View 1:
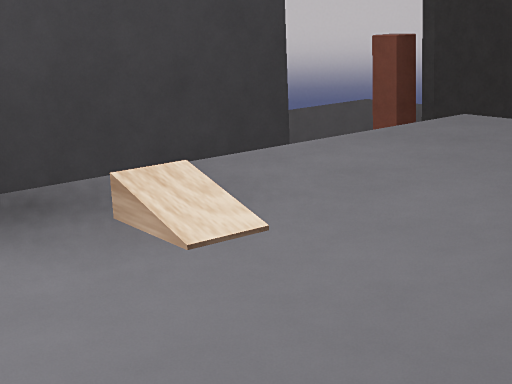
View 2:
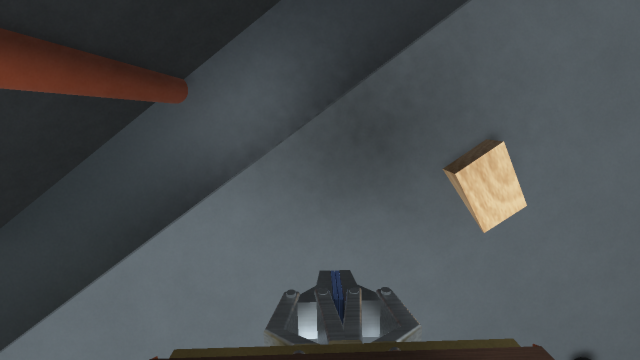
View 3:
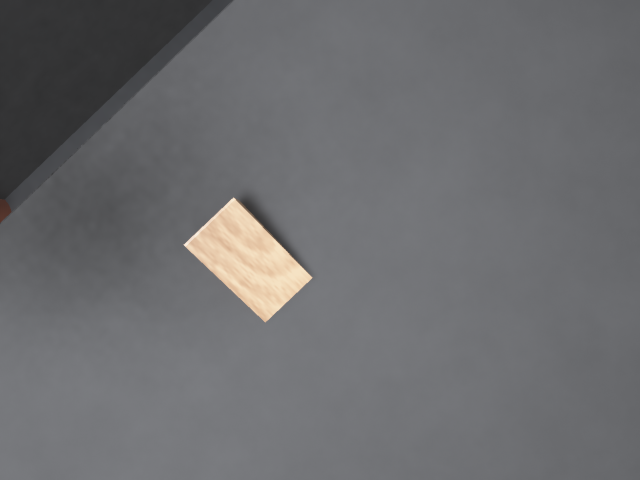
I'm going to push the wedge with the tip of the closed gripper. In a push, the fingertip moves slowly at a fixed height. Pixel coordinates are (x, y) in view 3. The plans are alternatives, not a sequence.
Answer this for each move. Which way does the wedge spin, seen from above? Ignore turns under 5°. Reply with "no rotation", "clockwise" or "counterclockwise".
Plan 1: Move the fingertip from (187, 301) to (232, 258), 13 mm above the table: no rotation
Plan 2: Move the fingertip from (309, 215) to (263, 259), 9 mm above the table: clockwise
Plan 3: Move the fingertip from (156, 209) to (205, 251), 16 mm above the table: counterclockwise
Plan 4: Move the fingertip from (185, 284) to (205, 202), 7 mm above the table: clockwise
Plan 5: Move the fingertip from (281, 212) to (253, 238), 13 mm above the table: no rotation
